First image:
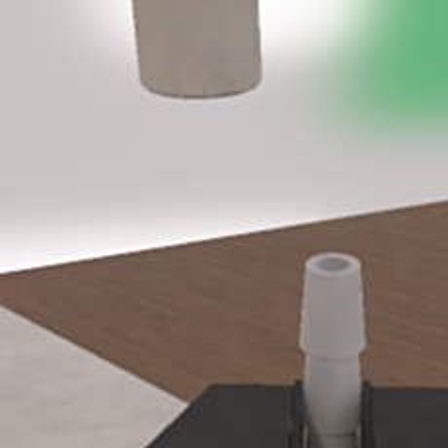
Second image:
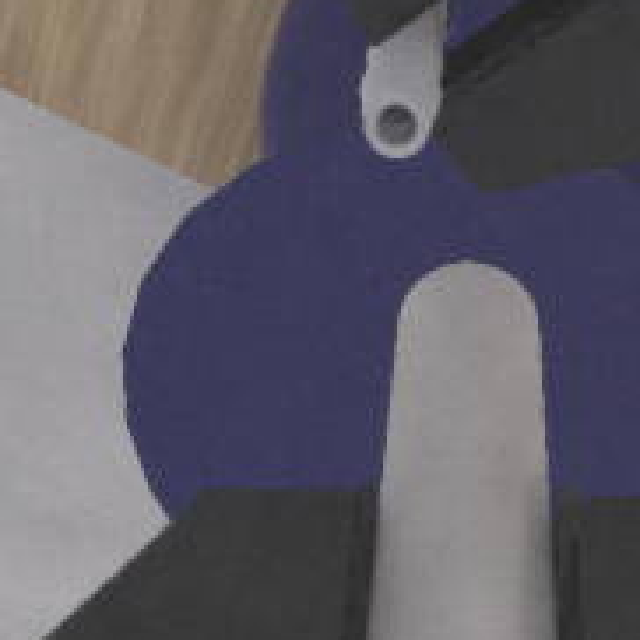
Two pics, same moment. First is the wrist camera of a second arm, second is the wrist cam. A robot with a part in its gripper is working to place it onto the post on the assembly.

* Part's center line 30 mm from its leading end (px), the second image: [462, 610]
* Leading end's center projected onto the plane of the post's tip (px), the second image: [470, 246]
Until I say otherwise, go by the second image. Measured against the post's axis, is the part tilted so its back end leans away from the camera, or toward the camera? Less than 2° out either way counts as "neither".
neither
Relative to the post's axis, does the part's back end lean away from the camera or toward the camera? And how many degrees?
0°
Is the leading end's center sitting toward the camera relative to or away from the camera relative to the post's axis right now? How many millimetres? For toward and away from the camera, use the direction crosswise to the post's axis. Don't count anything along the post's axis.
Away, 7.3 mm
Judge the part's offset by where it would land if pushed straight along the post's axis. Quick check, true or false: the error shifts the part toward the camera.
False
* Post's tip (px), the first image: [333, 264]
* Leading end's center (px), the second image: [468, 327]
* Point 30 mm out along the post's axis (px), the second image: [369, 328]
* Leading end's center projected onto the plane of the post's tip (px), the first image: [214, 260]
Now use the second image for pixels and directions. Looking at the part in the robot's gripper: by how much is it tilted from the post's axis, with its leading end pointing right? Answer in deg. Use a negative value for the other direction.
0
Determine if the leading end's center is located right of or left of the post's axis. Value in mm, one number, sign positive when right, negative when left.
5.2
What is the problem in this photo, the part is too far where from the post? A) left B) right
B
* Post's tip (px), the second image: [396, 125]
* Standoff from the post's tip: 12.5 mm
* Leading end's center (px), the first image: [201, 84]
